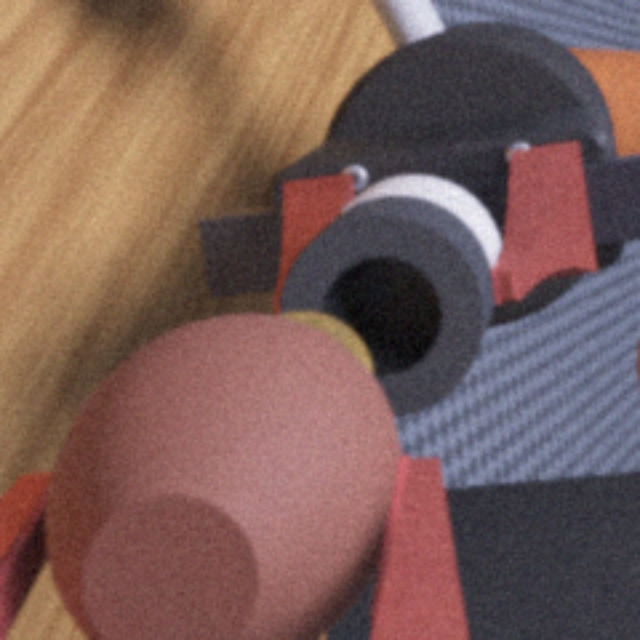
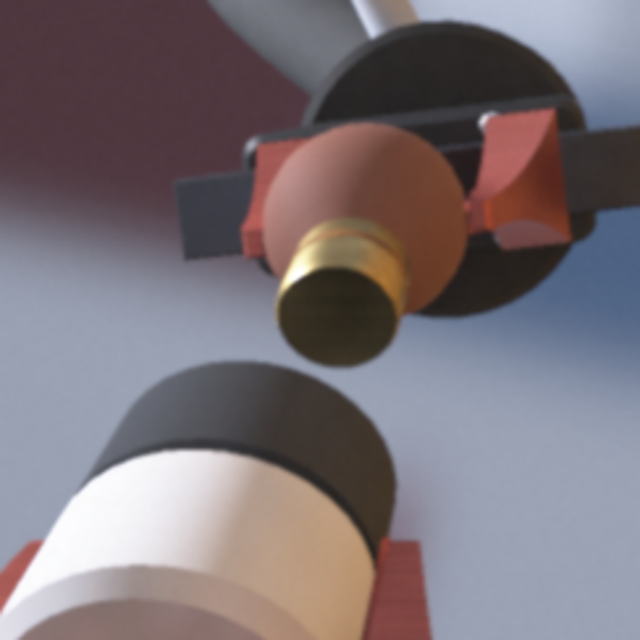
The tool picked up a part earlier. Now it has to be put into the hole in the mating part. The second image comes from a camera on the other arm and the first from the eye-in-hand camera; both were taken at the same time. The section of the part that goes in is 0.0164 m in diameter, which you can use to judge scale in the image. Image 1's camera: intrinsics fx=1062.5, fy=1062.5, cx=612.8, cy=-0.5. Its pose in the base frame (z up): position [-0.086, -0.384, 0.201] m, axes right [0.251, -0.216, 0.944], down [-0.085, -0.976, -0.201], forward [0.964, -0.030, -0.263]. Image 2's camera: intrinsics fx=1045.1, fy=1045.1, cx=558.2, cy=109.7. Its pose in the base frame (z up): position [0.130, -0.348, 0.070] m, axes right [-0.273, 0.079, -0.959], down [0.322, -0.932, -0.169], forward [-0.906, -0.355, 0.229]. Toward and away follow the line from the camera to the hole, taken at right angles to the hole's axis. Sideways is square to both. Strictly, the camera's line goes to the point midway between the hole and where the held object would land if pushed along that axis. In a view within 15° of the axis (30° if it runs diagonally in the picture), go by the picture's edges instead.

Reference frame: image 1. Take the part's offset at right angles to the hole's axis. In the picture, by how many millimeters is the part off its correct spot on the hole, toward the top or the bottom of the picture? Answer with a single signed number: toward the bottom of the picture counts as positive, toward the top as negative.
-1.7 mm

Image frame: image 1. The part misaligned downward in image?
No
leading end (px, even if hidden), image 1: (304, 378)
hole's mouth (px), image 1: (382, 316)
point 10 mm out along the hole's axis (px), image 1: (367, 340)
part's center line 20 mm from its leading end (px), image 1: (254, 453)
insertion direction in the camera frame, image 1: [-0.02, -0.03, 1.00]
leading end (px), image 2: (337, 318)
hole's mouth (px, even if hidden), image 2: (255, 478)
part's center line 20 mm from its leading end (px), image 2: (360, 245)
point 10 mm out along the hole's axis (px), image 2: (279, 419)
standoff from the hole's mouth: 27.9 mm
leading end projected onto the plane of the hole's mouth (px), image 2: (284, 461)
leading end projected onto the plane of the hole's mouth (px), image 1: (357, 304)

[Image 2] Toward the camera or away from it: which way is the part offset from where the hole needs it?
Toward

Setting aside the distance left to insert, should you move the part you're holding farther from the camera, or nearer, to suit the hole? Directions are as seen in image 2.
Farther
